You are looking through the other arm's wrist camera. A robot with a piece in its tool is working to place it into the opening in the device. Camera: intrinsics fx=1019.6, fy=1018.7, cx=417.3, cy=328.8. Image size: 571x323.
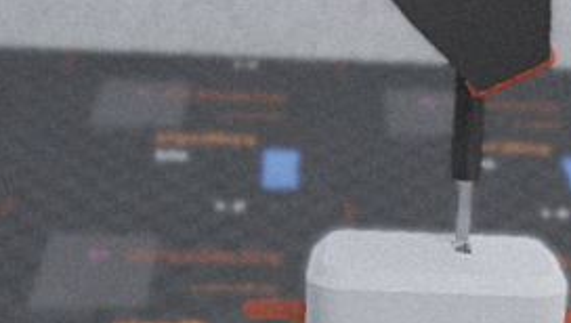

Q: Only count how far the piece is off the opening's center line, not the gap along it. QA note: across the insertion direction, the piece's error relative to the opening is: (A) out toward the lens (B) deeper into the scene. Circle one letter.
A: B

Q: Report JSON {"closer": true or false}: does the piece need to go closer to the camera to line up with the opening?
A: {"closer": true}

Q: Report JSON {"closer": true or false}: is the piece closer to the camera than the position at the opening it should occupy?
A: {"closer": false}

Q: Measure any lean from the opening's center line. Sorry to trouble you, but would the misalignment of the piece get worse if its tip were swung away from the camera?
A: No

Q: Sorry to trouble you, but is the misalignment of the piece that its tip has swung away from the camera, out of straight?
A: No
